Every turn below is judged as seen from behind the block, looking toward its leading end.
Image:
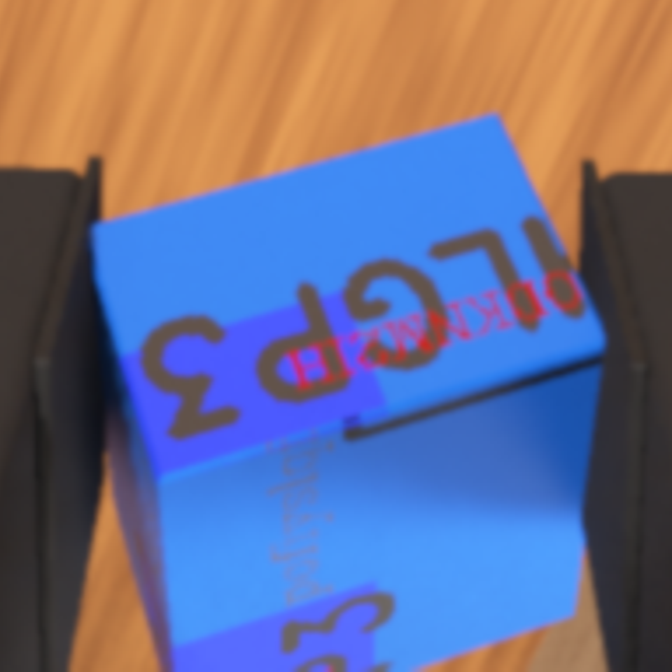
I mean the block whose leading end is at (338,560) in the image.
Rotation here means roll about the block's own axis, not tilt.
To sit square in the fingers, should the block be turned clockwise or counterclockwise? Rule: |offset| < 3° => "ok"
Clockwise
